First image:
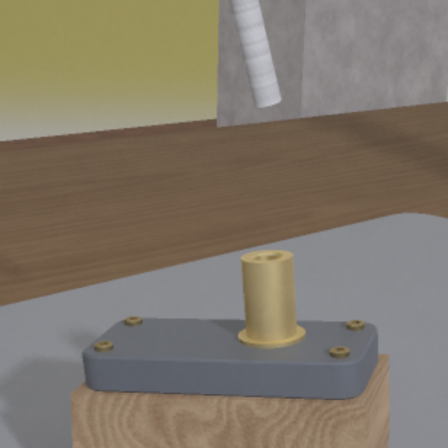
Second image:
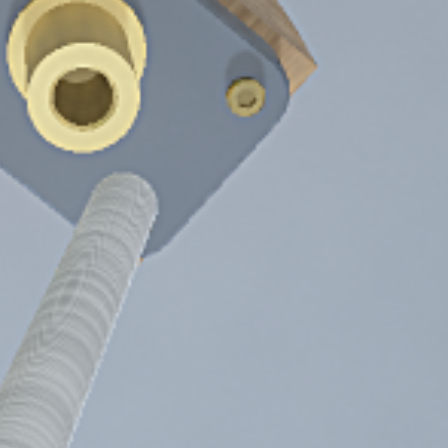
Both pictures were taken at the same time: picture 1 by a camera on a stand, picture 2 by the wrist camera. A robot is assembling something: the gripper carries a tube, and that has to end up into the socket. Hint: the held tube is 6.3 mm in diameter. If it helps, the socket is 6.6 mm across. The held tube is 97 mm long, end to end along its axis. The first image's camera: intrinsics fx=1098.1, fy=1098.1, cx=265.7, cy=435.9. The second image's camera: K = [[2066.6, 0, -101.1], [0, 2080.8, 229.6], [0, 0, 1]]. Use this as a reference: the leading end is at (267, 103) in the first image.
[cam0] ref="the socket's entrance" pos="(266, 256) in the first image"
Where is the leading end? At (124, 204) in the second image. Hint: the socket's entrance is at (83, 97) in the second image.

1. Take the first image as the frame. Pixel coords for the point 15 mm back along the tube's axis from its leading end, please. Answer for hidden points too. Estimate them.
(251, 34)
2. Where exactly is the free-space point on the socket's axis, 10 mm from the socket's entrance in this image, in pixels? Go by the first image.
(264, 214)
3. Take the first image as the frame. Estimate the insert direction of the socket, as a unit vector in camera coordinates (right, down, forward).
[0.06, 0.92, 0.39]
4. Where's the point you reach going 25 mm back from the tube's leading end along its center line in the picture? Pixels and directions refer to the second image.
(83, 301)
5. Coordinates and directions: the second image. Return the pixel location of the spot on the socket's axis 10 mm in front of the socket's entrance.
(87, 124)
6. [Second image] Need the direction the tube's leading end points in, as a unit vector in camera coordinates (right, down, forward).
[0.24, -0.33, 0.91]
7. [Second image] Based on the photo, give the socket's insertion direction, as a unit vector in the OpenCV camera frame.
[0.04, -0.34, 0.94]
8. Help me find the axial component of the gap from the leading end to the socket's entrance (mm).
34.7
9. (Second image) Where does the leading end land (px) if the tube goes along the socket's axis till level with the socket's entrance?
(105, 101)
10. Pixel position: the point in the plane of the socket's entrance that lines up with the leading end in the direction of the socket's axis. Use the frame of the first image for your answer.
(276, 255)
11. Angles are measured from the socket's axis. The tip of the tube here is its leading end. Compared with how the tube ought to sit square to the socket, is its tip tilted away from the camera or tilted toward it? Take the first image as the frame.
Away from the camera
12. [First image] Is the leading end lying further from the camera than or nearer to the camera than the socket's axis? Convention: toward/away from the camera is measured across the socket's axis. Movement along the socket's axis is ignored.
Further
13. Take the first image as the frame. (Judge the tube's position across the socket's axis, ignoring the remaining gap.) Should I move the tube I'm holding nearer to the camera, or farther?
I should move it nearer.
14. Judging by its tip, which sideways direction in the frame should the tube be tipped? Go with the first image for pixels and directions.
Left
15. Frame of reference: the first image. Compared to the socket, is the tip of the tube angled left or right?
Right.
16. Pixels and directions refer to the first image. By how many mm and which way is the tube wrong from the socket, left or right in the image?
2.3 mm right
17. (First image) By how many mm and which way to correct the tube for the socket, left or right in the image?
2.3 mm left
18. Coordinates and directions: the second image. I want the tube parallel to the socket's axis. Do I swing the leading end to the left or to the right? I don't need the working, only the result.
Left
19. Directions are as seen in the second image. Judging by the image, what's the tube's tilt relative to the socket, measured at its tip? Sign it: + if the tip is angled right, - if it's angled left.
11°
